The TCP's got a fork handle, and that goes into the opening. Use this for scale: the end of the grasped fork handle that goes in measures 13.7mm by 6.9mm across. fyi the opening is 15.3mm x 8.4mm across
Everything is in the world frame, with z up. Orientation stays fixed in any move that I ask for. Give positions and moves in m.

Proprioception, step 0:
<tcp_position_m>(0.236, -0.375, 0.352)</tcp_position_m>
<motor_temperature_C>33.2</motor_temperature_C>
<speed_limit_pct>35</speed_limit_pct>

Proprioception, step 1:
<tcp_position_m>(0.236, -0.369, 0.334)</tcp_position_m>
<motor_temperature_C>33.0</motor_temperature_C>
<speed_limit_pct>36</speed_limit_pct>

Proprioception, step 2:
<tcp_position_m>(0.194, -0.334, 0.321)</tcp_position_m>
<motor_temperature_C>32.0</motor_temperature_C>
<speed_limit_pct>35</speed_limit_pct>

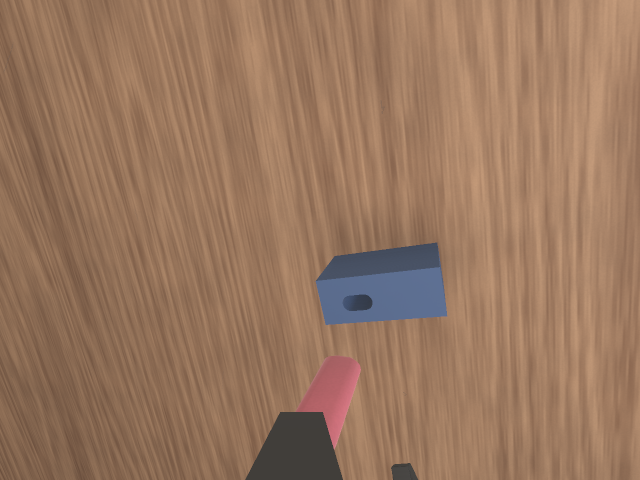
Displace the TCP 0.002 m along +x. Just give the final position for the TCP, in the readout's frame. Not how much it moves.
(0.196, -0.334, 0.321)

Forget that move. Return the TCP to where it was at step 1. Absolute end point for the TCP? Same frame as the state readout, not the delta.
(0.236, -0.369, 0.334)

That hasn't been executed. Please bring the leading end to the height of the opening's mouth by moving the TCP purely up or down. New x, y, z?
(0.194, -0.334, 0.269)
